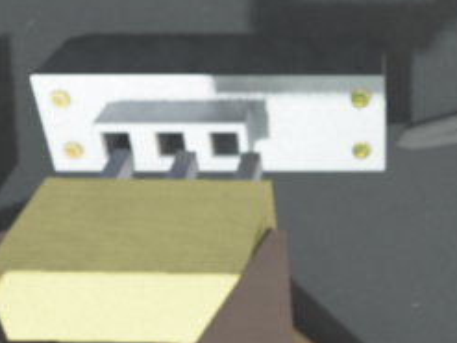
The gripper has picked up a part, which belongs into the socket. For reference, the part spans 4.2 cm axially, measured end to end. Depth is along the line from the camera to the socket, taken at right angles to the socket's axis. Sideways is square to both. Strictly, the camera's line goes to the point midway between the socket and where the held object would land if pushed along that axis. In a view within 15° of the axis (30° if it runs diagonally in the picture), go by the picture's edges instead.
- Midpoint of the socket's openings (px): (171, 145)
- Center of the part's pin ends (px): (188, 158)
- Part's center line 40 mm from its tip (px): (126, 299)
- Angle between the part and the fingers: 20.5°
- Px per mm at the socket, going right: 4.7
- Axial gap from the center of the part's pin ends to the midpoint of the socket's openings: 27.1 mm
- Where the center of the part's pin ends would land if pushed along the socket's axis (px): (215, 99)
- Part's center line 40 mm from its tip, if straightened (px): (130, 288)
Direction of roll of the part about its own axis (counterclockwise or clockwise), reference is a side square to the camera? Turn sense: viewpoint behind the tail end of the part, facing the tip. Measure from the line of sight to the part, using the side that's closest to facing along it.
Counterclockwise
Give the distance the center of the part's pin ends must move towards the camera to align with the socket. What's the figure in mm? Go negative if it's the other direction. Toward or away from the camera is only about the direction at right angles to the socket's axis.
-15.1
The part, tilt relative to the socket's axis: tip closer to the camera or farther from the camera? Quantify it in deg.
Closer, 3.2°
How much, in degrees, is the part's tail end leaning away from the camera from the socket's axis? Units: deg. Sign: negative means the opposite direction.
3.2
